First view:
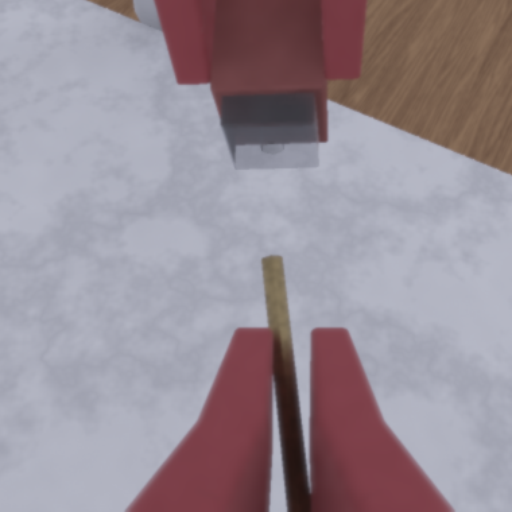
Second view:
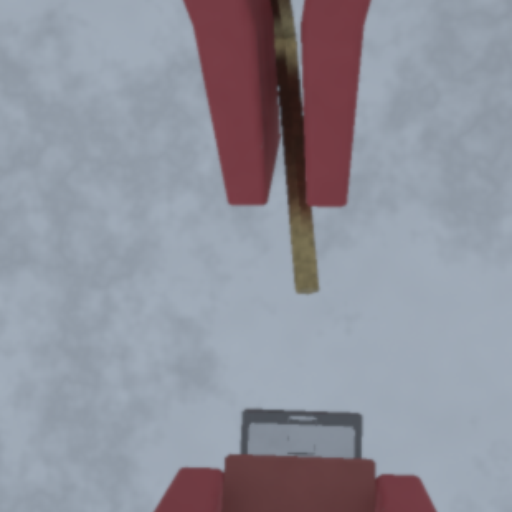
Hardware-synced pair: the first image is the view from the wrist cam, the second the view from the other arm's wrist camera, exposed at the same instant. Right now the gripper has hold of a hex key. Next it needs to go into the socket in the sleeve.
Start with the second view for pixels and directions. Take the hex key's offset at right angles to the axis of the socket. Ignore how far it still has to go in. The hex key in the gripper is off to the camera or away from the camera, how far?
Away from the camera, 2.5 mm.
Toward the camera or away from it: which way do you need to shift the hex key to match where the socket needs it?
Toward
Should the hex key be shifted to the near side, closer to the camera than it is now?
Yes
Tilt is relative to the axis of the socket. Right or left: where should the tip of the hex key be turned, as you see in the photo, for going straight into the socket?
left
